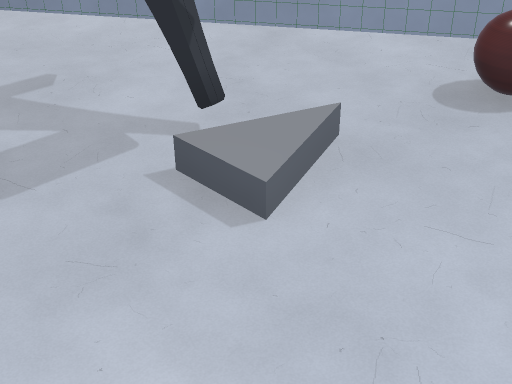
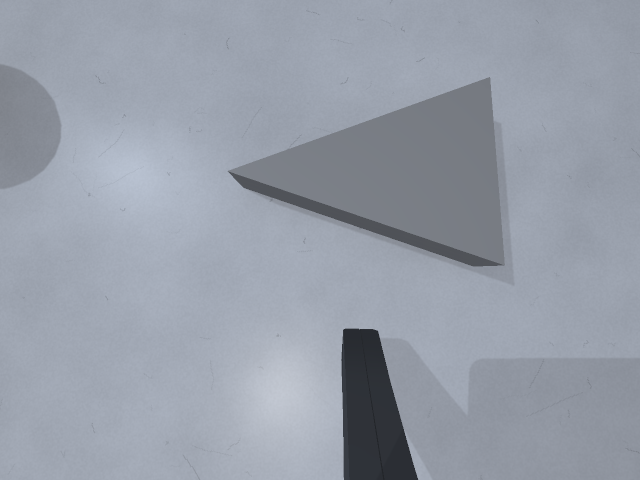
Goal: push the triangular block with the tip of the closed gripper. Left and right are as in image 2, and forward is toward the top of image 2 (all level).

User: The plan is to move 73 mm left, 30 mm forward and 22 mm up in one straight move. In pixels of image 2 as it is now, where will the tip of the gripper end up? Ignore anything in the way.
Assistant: (31, 219)

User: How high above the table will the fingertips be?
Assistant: 34 mm

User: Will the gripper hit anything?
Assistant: No
